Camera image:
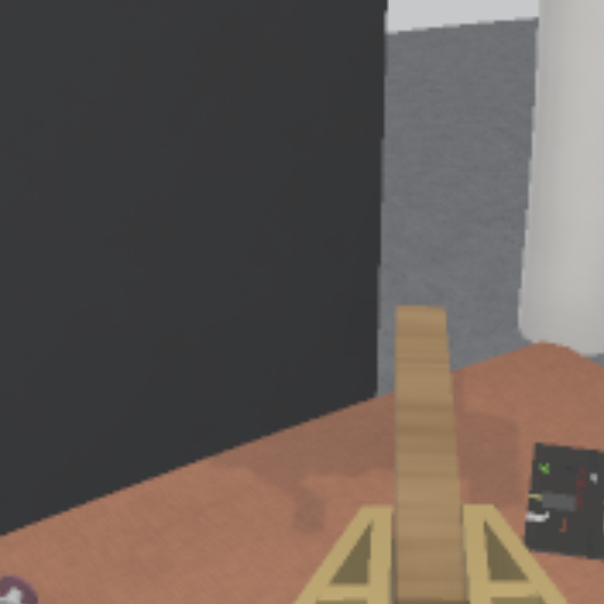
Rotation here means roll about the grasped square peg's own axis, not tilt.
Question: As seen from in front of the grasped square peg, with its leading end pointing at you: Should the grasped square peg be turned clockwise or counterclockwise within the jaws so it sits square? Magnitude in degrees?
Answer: Clockwise, 4°
